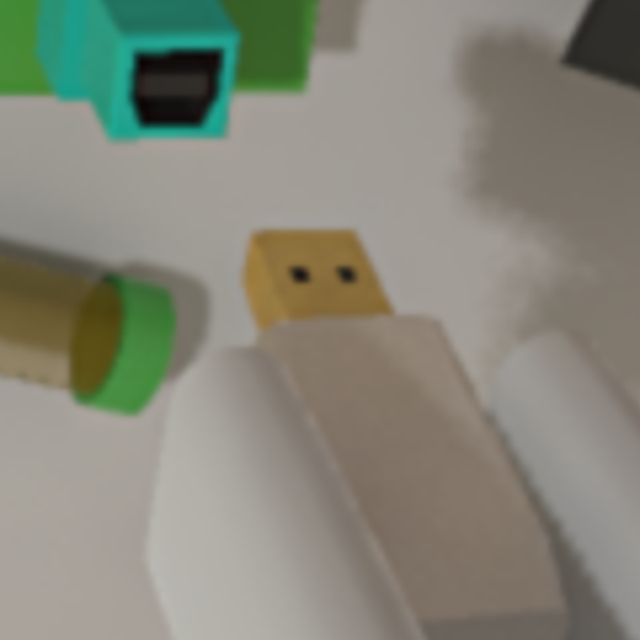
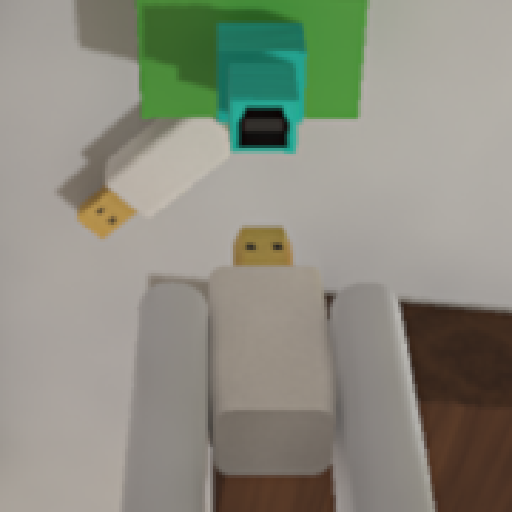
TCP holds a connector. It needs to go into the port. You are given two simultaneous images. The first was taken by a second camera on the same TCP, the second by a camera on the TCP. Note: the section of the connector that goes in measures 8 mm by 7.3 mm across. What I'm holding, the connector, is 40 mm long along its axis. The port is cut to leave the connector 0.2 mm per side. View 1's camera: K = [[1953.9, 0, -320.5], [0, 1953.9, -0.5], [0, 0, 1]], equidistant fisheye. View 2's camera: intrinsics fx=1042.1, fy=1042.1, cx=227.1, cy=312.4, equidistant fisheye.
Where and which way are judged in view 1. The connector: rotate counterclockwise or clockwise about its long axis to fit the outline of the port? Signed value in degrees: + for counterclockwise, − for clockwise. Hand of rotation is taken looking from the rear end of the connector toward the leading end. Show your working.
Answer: Across its leading end, its midline runs from (242, 269) to (343, 266)
Matched to the port, that would run from (242, 269) to (343, 266)
So it's rolled about 0°
=> 0
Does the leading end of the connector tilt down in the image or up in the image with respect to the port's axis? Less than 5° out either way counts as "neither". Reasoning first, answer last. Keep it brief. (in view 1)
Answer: Leading end at (293, 267)
30 mm back along its center line: (414, 554)
If it were straight, that would be at (430, 509)
The difference has a component of 48.5 px down in the image
At about 13.22 px/mm, that's 48.5 / 13.22 = 3.7 mm
Its rear end leans asin(3.7 / 30) = 7° that way, so its leading end points up in the image
=> up
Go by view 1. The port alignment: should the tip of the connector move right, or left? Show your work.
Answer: Leading end at (293, 267), port at (175, 89)
Gap along the axis ≈ 31.7 mm
Pushed straight in, it lands at (187, 88)
Its miss has a component of 12.0 px right
Scale that way ≈ 10.87 px/mm
Offset = 12.0 / 10.87 = 1.1 mm
=> left
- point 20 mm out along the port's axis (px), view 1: (237, 195)
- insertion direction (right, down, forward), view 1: [-0.02, -0.38, 0.93]
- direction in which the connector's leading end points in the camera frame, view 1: [-0.01, -0.49, 0.87]
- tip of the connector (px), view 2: (262, 248)
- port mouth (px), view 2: (263, 127)
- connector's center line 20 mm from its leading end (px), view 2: (267, 334)
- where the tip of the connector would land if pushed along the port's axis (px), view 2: (256, 127)
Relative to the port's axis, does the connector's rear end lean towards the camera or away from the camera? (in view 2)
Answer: towards
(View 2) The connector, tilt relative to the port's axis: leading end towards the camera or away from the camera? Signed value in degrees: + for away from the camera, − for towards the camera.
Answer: +7
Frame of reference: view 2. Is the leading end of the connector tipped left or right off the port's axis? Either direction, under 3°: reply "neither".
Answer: neither
